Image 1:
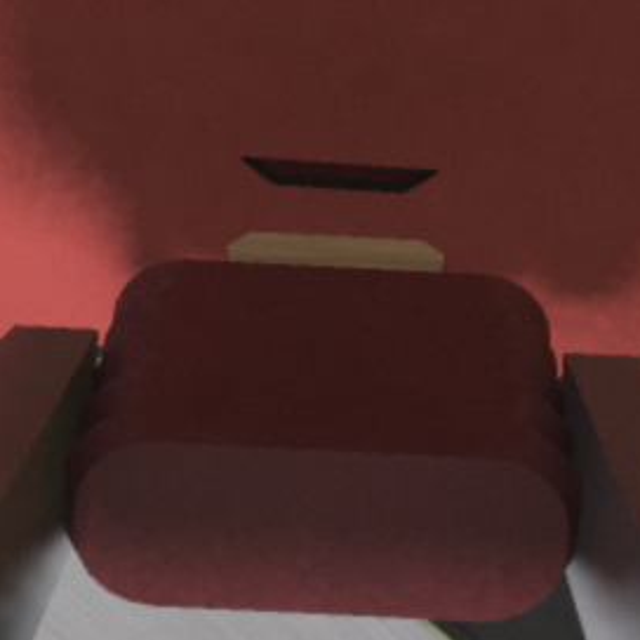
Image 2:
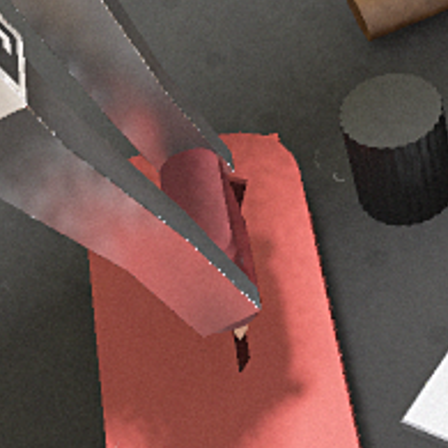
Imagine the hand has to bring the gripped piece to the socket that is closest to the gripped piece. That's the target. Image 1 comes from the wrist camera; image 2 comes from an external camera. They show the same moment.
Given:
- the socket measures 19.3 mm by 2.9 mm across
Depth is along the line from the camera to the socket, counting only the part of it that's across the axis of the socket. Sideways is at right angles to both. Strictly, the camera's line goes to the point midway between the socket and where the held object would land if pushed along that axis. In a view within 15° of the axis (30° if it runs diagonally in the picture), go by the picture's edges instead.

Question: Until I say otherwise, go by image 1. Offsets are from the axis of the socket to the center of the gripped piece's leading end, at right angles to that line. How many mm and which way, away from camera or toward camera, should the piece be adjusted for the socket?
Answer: 2.0 mm toward the camera.
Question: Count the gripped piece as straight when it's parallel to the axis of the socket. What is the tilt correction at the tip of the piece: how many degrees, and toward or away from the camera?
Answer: 2.6° toward the camera
